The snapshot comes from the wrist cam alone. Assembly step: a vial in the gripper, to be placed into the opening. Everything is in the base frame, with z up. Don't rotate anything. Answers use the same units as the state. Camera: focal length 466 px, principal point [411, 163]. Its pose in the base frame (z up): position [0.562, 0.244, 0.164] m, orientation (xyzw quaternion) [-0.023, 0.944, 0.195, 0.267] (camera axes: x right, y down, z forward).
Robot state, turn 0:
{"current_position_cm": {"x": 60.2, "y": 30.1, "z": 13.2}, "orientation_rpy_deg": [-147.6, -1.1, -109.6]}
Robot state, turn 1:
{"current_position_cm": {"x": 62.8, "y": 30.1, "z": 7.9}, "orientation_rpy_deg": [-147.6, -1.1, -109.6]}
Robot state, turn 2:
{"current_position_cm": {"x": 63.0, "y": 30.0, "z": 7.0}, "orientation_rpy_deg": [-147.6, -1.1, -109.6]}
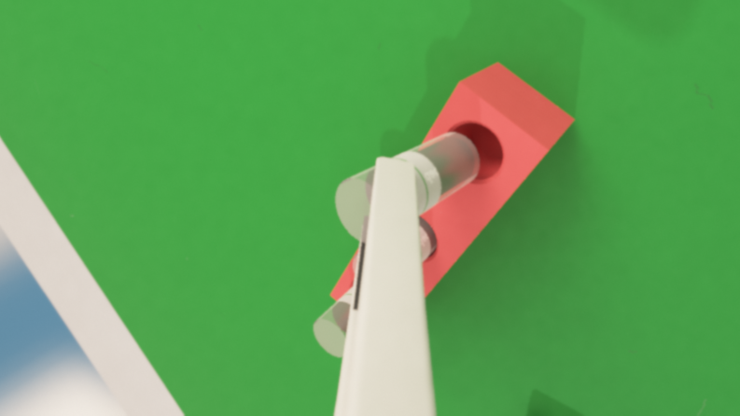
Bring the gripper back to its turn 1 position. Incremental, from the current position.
{"x": -0.2, "y": 0.1, "z": 0.9}
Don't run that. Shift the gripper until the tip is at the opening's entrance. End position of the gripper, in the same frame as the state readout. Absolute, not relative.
{"x": 62.5, "y": 29.8, "z": 6.9}
